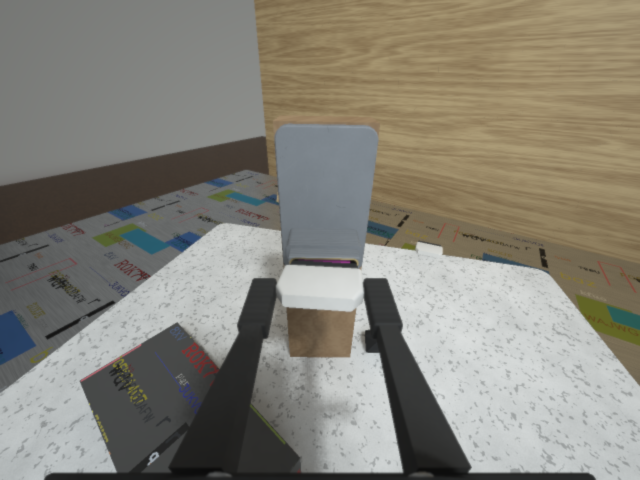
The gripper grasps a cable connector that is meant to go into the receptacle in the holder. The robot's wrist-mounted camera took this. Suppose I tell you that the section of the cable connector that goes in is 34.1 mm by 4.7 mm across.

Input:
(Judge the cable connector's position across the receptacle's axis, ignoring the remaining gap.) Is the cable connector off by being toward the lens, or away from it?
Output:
Toward the lens, 2.2 mm.

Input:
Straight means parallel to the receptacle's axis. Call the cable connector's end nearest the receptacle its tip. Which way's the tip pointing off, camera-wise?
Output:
Away from the camera.

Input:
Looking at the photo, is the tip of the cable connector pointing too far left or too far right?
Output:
It's pointing too far right.

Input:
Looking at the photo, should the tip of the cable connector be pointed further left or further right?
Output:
It should be pointed further left.
